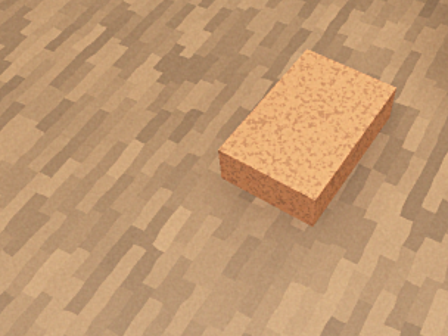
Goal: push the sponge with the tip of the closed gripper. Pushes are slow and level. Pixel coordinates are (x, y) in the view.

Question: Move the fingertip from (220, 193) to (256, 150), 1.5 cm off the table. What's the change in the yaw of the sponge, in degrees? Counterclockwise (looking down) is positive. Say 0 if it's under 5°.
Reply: -9
